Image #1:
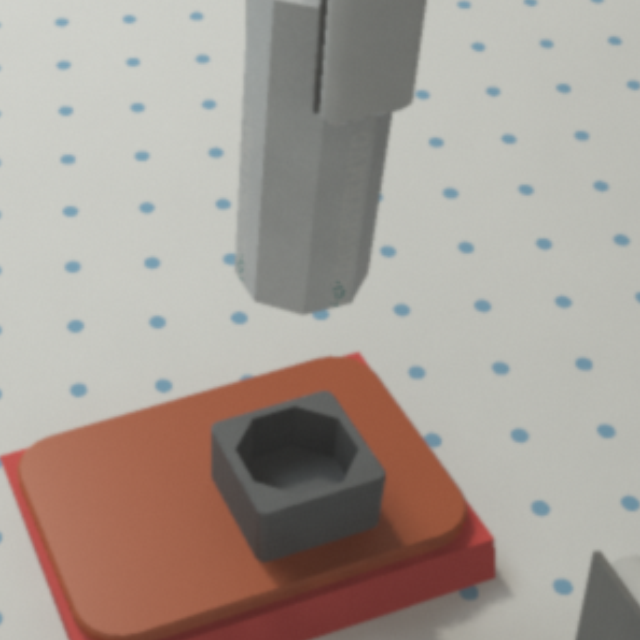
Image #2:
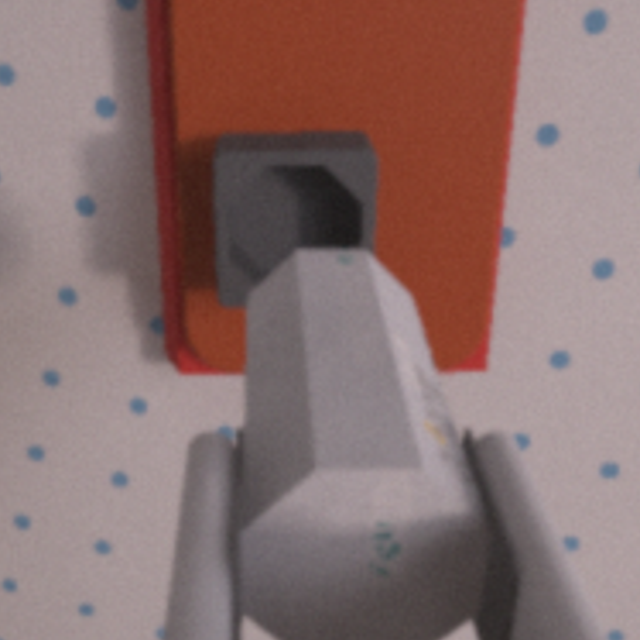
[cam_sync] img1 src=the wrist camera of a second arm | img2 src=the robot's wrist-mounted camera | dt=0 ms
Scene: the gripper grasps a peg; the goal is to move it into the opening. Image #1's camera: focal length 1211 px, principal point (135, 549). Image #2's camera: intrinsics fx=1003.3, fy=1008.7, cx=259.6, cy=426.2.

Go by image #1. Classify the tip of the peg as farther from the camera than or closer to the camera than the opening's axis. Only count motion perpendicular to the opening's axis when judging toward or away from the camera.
farther
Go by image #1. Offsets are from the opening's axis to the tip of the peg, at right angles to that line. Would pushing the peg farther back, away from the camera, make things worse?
Yes
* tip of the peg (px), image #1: (301, 272)
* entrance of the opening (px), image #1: (296, 449)
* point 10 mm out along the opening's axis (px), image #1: (299, 417)
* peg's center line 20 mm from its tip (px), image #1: (309, 184)
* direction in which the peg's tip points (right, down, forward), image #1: [0.02, 0.64, 0.77]
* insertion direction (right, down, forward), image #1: [0.05, 0.63, 0.78]
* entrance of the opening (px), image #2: (295, 232)
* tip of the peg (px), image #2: (328, 327)
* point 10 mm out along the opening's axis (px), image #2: (297, 249)
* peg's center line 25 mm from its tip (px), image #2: (339, 406)
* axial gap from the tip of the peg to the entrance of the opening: 47.3 mm
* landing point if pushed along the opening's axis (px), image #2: (313, 232)
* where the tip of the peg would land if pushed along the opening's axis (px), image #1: (290, 439)
